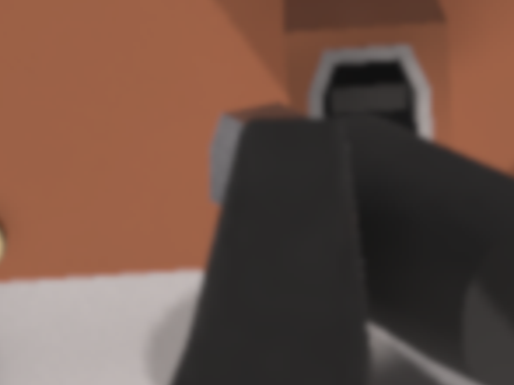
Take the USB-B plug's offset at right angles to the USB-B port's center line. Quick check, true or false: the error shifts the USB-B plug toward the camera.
False
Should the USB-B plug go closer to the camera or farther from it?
Closer
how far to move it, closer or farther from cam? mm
closer, 1.6 mm
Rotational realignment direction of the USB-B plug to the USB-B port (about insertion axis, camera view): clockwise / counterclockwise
counterclockwise
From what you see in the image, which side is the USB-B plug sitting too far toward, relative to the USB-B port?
The left
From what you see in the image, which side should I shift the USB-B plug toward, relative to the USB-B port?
The right
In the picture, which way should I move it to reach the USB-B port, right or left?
right
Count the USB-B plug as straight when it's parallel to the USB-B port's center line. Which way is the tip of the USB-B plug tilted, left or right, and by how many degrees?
Left, 33 degrees
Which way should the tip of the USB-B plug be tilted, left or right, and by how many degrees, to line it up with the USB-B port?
Right, 33 degrees
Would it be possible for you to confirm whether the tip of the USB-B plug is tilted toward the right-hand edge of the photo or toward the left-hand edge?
It is tilted toward the left-hand edge.
